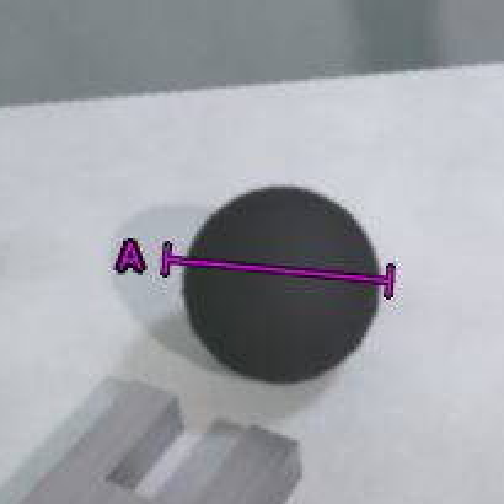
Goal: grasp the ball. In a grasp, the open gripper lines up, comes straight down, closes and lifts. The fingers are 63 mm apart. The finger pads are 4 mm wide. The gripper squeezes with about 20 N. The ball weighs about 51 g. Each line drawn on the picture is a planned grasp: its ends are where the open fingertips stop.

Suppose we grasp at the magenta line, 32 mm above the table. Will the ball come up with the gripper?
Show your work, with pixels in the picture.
Open fingertips: (166, 259) and (389, 281)
Way in: clear.
The fingers overlap it by 22 mm from their tips.
Width at the pads: 53 mm
Once gripped, the pads press on it about 10° from head-on.
Weight: about 51 g
Center of mass: (282, 284), 0 mm horizontally from the middle of where it's gripped
The pads can hold that.
Answer: Yes
